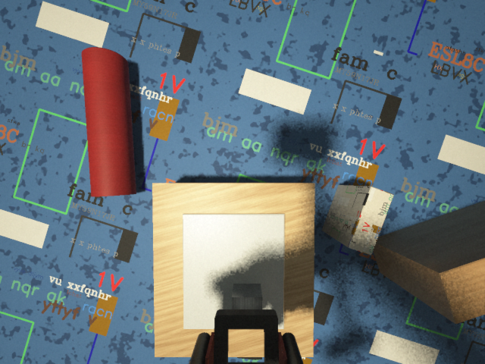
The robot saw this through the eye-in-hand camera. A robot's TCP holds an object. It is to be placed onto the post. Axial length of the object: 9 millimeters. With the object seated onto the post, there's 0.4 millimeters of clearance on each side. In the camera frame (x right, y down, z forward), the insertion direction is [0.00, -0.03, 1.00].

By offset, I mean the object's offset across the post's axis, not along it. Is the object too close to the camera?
No.

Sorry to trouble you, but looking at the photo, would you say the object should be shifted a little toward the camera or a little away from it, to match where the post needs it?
toward

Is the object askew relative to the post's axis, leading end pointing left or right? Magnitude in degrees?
Left, 0.2°

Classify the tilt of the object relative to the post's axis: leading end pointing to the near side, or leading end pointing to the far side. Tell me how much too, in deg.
Far side, 11.0°

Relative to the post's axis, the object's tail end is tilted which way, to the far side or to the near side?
Near side

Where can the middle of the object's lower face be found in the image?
[246, 342]

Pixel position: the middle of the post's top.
[247, 312]

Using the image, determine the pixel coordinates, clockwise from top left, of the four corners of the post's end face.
[231, 297], [262, 297], [262, 327], [231, 327]

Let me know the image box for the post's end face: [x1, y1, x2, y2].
[231, 297, 262, 327]

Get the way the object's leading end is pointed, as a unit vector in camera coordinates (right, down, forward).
[0.00, 0.16, 0.99]

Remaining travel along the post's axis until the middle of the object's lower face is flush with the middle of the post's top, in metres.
0.017 m

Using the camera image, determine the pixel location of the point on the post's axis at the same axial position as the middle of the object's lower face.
[247, 329]

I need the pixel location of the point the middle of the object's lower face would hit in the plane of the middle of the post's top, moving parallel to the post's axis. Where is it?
[246, 323]

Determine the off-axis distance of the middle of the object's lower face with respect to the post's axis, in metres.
0.008 m
